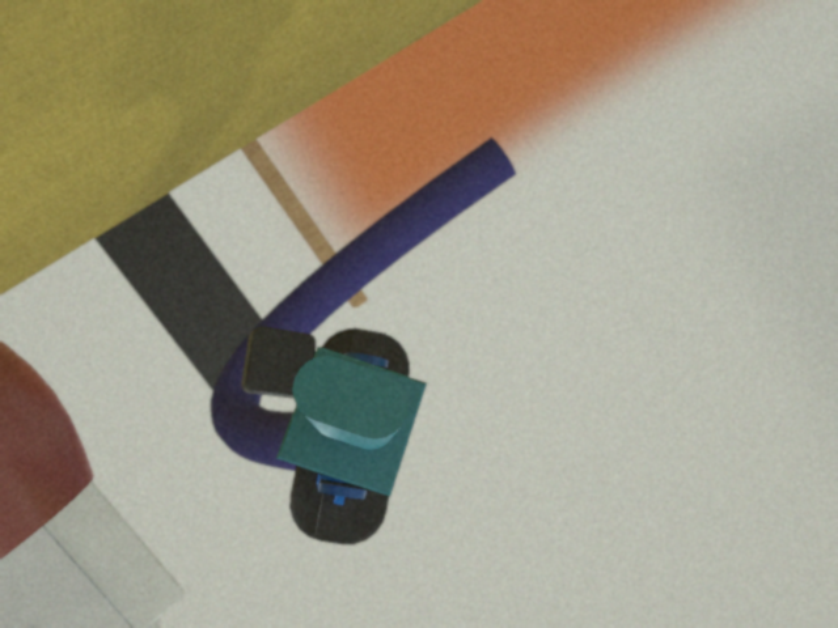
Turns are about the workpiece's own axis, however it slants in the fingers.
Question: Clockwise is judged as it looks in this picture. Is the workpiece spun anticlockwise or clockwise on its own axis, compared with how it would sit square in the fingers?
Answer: clockwise
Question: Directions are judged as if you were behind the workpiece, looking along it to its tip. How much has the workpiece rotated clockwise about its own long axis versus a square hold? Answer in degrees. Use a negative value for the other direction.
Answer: -9
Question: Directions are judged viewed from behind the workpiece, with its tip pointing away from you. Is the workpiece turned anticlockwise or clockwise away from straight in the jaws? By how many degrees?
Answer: 9° anticlockwise
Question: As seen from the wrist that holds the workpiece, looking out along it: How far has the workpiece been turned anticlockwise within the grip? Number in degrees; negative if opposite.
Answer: 9
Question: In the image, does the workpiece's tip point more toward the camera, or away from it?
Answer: toward
